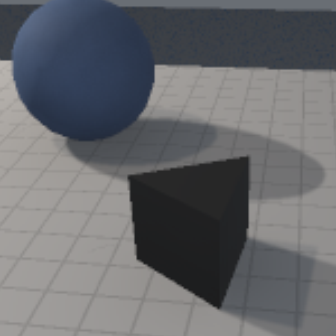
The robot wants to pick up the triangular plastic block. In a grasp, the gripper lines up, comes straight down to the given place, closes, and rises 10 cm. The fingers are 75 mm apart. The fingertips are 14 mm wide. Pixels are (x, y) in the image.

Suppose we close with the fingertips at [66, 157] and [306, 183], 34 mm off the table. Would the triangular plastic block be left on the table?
Yes.
